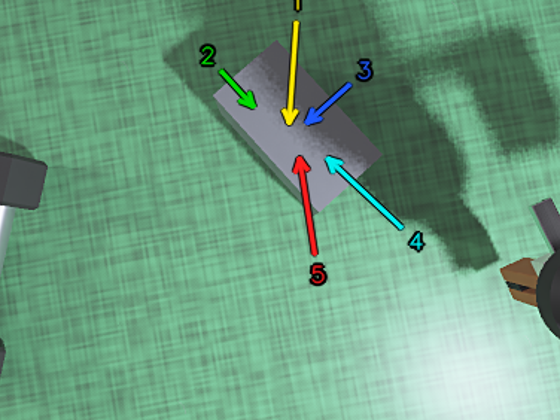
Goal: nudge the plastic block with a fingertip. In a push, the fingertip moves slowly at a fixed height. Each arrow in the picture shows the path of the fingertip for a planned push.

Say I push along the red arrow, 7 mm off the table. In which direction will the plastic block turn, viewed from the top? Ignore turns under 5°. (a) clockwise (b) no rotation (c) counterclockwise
c
